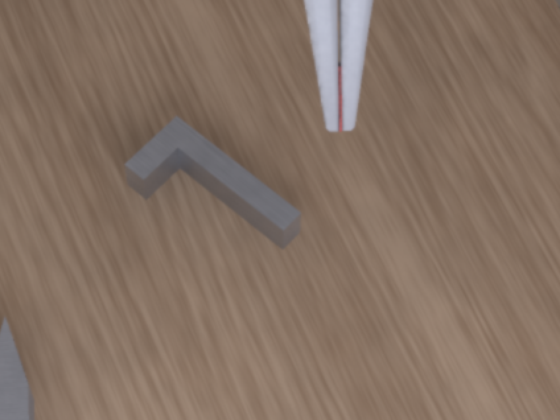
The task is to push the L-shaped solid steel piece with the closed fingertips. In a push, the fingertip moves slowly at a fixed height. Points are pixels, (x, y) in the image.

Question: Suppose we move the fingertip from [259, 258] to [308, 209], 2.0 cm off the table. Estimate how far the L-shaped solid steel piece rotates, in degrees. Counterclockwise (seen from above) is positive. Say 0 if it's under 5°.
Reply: 24
